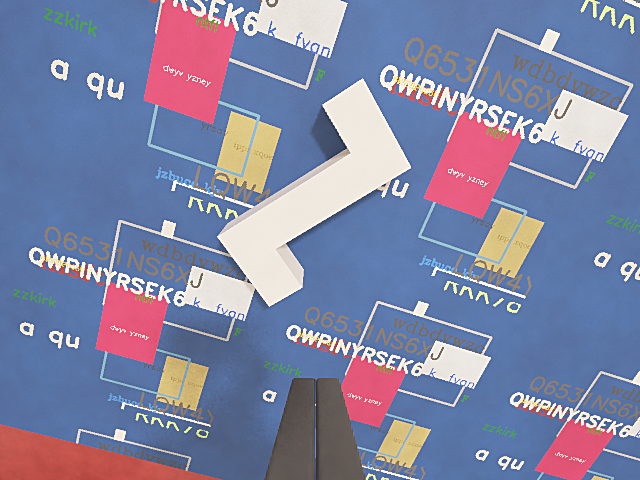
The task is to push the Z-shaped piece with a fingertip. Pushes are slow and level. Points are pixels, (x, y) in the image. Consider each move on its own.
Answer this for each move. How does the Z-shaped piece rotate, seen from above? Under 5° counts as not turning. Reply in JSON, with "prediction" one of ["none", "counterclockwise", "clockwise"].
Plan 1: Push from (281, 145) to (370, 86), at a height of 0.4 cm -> {"prediction": "clockwise"}
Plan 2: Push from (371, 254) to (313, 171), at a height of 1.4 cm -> {"prediction": "counterclockwise"}
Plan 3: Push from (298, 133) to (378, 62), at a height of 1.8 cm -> {"prediction": "clockwise"}
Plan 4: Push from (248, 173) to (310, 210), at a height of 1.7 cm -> {"prediction": "counterclockwise"}
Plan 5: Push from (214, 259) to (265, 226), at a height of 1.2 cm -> {"prediction": "none"}
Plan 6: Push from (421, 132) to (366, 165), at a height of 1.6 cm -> {"prediction": "none"}
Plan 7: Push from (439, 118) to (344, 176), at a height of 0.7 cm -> {"prediction": "none"}
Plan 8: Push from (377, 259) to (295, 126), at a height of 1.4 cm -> {"prediction": "counterclockwise"}
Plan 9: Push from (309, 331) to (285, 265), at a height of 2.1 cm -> {"prediction": "clockwise"}
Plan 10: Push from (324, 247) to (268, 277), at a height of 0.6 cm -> {"prediction": "clockwise"}
